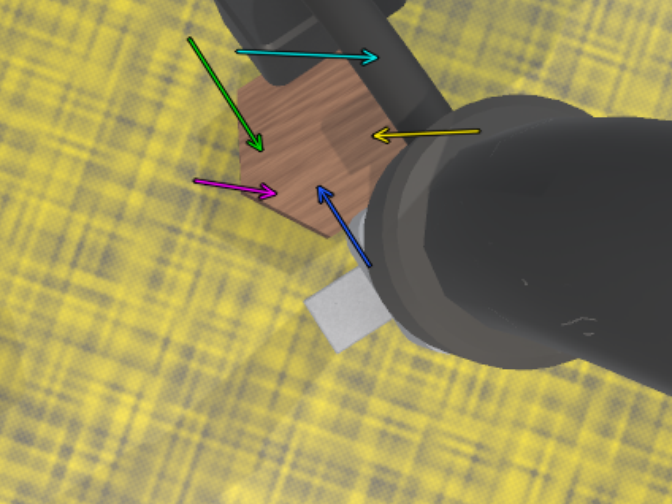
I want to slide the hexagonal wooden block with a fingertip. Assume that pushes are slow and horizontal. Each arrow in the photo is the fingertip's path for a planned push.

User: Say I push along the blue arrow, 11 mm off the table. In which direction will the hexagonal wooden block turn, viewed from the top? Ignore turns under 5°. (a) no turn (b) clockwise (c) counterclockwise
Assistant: b

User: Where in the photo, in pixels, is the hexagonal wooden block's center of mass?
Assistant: [324, 139]
